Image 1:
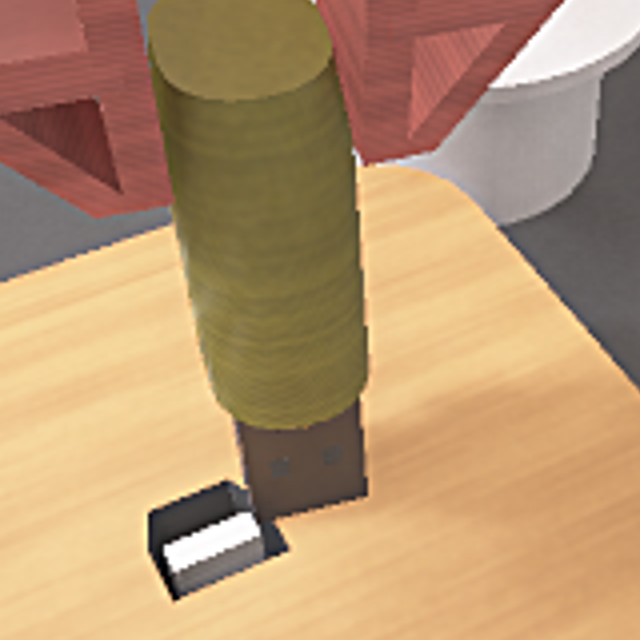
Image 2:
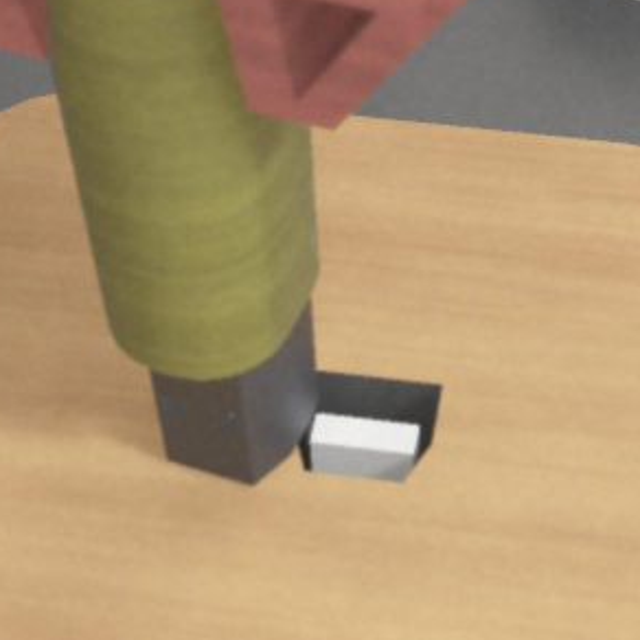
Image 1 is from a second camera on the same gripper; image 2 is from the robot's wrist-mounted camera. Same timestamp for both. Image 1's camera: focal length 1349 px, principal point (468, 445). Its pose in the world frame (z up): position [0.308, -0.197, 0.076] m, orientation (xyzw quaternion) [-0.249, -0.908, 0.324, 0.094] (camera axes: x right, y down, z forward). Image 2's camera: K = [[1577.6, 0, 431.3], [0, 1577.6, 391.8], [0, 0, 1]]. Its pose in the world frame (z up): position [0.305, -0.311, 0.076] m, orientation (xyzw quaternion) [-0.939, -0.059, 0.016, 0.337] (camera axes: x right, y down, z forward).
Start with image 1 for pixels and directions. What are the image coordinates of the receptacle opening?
(210, 534)
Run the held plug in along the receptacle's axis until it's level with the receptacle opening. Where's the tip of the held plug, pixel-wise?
(301, 474)
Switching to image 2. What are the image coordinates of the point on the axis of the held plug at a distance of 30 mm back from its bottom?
(178, 29)
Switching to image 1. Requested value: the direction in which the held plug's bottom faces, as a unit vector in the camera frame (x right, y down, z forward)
[-0.01, 0.64, 0.77]
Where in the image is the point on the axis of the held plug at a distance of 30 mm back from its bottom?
(252, 132)
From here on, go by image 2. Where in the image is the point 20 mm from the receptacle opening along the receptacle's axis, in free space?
(355, 184)
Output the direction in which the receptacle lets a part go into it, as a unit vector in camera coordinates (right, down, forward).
[-0.01, 0.64, 0.77]
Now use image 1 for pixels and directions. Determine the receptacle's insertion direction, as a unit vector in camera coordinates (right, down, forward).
[-0.01, 0.64, 0.77]
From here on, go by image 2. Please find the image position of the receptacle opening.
(364, 425)
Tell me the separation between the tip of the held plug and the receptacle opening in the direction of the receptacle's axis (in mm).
0 mm
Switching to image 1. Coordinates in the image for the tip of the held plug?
(300, 473)
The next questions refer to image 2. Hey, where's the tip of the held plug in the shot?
(235, 430)
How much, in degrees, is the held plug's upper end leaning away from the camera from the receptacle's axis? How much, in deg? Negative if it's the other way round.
0
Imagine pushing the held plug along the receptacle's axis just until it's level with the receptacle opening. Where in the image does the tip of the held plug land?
(235, 432)
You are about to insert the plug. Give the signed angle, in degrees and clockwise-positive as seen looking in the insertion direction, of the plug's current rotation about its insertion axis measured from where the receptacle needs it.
+11°
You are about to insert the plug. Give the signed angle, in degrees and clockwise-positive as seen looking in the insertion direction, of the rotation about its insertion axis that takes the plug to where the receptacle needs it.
-11°
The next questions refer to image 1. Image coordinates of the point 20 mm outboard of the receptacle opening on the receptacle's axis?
(162, 331)
